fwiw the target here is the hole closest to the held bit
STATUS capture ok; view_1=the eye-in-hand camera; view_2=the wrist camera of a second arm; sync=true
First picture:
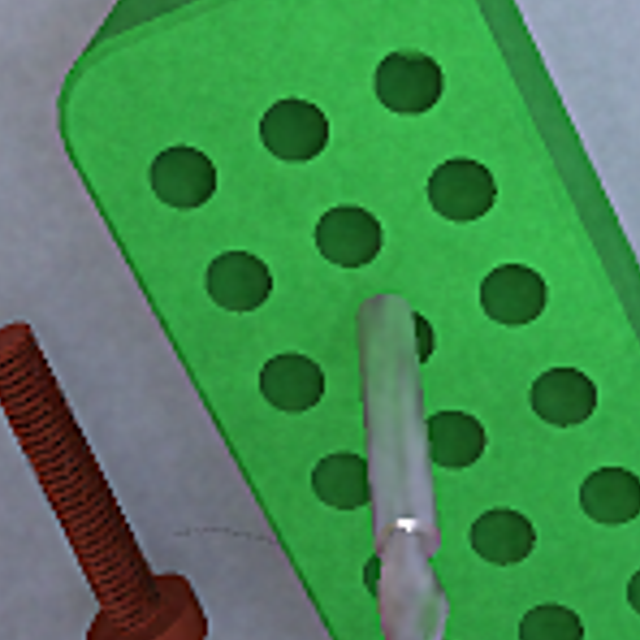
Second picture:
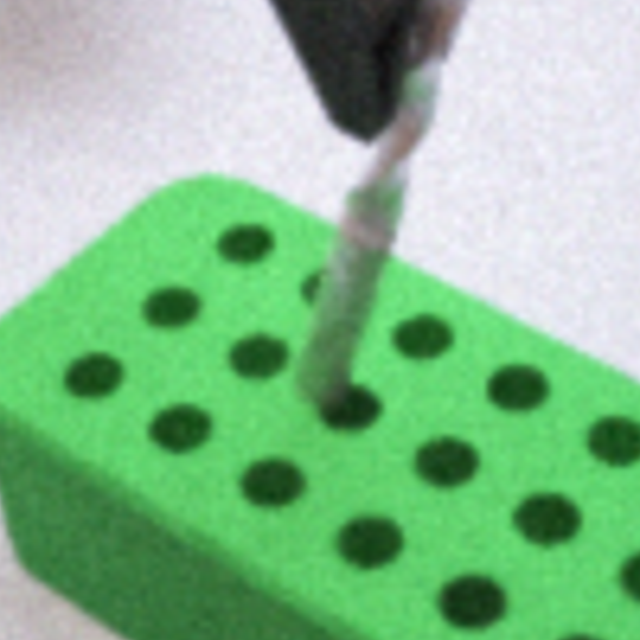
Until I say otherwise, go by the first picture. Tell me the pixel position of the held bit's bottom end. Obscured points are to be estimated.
(383,311)

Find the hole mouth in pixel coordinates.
(401,339)

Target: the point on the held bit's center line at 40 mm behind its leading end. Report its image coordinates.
(416,632)

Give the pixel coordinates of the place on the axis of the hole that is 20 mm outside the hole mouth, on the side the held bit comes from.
(391,443)

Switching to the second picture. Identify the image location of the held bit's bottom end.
(319,387)

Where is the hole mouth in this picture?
(349,408)

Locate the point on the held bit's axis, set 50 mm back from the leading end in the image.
(405,97)

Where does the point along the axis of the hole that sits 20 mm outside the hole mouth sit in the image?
(339,280)

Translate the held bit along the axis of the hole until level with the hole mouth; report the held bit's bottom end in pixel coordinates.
(320,392)

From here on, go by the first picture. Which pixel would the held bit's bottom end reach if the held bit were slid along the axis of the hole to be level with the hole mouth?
(384,308)

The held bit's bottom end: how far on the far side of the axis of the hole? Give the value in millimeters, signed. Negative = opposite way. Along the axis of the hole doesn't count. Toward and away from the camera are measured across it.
-3.5

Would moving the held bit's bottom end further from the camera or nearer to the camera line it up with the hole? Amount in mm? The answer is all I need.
further, 3.5 mm

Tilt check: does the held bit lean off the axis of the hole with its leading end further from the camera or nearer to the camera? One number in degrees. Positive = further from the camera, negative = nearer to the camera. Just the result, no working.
-13

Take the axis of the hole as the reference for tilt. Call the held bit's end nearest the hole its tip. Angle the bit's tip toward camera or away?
away

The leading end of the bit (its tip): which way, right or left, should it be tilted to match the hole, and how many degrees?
Right, 9°

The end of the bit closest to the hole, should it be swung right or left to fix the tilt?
It should be swung right.
